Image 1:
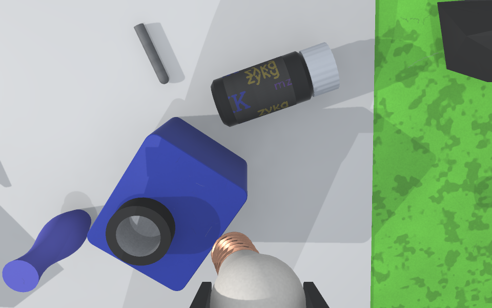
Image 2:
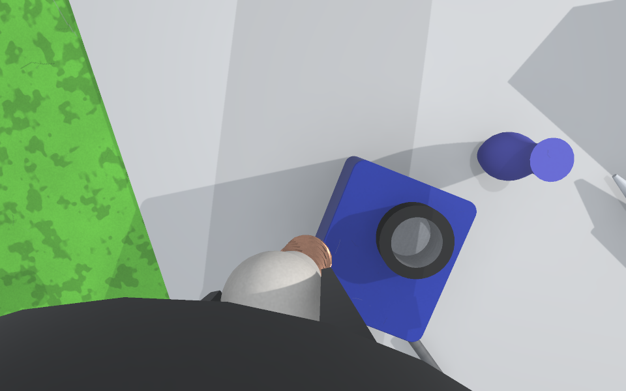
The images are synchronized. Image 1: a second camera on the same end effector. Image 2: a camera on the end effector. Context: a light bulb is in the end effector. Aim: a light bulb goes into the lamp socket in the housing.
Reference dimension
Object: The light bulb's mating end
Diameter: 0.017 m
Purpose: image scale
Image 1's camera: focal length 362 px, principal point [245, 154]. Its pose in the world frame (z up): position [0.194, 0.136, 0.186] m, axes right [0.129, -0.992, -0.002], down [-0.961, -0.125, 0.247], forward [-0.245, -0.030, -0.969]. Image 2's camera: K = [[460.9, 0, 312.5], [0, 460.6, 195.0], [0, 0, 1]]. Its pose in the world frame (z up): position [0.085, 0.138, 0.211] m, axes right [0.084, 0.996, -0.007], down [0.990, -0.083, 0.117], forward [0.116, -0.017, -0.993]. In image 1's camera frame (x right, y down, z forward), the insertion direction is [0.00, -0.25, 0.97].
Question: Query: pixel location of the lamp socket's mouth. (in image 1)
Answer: [138, 236]

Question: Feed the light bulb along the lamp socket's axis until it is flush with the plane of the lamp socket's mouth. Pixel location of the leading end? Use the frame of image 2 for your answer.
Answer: [308, 254]

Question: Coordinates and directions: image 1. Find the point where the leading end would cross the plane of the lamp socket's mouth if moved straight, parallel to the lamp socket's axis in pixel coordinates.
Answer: [232, 245]

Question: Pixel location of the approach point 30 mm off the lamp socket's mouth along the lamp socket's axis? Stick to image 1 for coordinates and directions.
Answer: [110, 280]

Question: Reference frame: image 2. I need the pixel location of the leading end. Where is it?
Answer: [308, 257]

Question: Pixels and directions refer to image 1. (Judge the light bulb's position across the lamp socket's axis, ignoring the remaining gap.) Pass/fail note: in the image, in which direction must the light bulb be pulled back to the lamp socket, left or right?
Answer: Left

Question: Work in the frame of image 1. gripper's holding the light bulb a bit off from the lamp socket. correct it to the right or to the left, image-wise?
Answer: to the left

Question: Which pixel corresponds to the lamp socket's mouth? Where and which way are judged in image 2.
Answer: [416, 242]

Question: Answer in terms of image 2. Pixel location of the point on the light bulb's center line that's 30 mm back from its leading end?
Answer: [280, 296]

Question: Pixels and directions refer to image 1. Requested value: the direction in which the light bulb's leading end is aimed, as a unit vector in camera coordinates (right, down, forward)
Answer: [-0.25, -0.18, 0.95]

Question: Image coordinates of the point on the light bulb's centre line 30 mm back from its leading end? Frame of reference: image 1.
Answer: [253, 293]

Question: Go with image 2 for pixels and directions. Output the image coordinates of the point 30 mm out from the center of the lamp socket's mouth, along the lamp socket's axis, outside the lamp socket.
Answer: [440, 266]

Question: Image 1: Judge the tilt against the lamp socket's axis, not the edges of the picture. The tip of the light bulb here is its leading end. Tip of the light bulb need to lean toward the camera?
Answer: Yes

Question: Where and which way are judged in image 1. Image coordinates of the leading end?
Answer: [232, 251]

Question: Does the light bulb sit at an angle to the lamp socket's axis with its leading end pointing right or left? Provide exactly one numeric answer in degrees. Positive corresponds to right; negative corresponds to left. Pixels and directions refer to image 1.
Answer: -13

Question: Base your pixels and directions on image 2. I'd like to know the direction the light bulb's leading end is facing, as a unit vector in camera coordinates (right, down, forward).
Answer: [0.24, -0.23, 0.94]

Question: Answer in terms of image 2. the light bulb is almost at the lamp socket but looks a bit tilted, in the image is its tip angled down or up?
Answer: its tip is angled up.

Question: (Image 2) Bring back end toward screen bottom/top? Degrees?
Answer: Toward screen top, 6°
